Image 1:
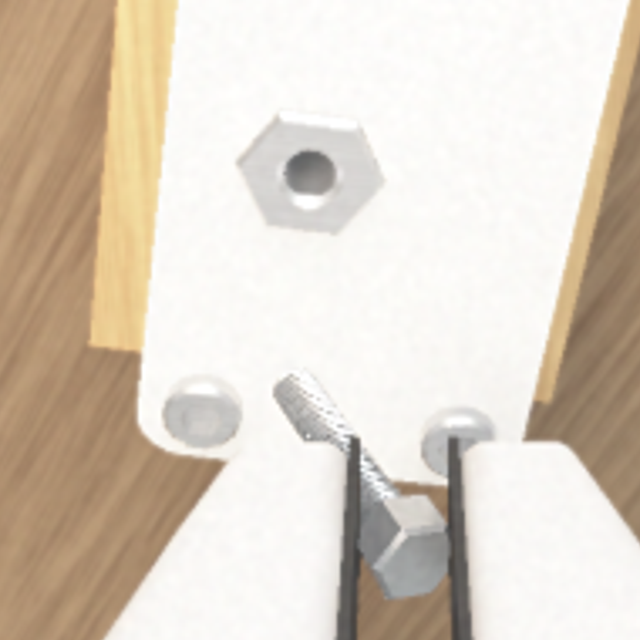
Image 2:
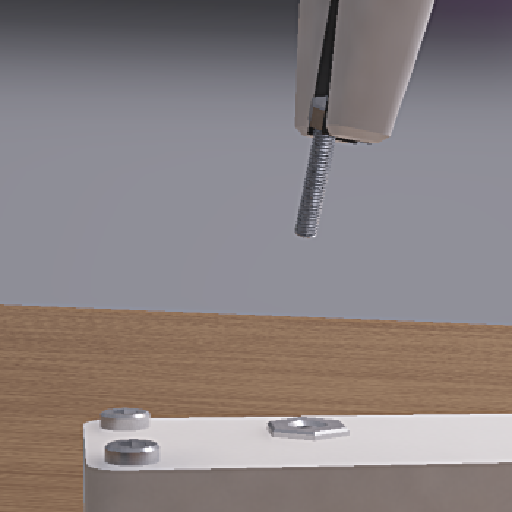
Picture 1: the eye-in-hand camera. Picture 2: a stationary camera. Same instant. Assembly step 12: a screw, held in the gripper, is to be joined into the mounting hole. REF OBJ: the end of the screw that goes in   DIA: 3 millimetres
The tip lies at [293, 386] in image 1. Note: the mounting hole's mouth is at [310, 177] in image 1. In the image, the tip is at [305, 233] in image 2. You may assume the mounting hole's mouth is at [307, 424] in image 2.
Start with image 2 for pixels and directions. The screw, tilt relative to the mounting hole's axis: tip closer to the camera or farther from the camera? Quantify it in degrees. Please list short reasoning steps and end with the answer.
If it were straight, the screw would be seen about 87° from end-on
It's seen about 64° from end-on
Its rear end leans 87 - 64 = 23° closer to the camera, so its tip points farther from the camera
Answer: Farther, 23 degrees
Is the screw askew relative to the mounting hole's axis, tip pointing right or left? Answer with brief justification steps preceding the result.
Tip at [305, 233]
10 mm back along its center line: [318, 164]
If it were straight, that would be at [306, 156]
The difference has a component of 12.3 px right
At about 7.71 px/mm, that's 12.3 / 7.71 = 1.6 mm
Its rear end leans asin(1.6 / 10) = 9° that way, so its tip points left
Answer: Left
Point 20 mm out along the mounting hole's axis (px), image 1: [296, 324]
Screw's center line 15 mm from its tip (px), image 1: [391, 525]
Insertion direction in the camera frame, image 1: [-0.01, -0.46, 0.89]
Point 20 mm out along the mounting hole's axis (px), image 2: [310, 276]
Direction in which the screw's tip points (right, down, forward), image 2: [-0.21, 0.84, 0.50]
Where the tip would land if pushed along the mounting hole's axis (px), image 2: [301, 424]
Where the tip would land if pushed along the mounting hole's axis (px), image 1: [311, 187]
